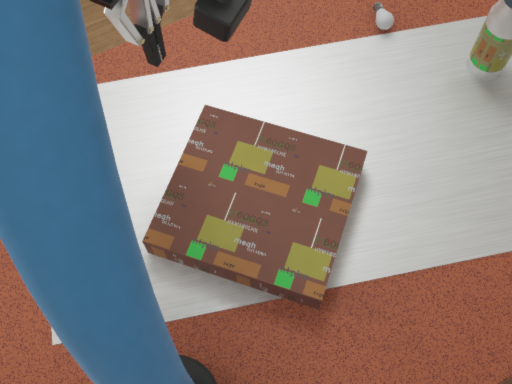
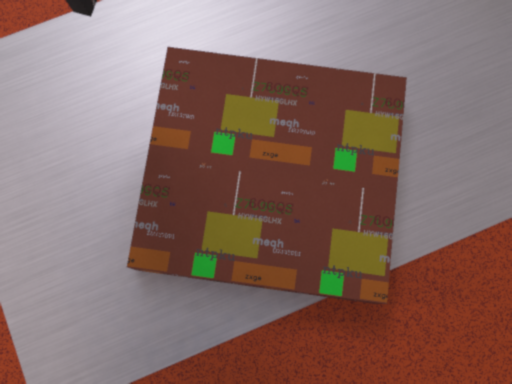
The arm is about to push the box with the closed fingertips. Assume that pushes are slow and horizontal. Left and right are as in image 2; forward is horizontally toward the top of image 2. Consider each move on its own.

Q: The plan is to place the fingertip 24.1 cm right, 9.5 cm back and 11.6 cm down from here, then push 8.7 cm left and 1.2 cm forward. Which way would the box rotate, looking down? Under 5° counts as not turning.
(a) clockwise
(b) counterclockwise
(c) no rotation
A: c

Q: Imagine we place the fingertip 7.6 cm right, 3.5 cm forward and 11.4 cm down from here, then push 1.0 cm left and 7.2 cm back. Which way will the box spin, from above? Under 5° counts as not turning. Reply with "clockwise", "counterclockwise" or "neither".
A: counterclockwise

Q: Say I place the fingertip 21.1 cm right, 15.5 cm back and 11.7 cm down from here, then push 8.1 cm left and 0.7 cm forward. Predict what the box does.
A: It slides, and turns clockwise by about 20° (seen from above).
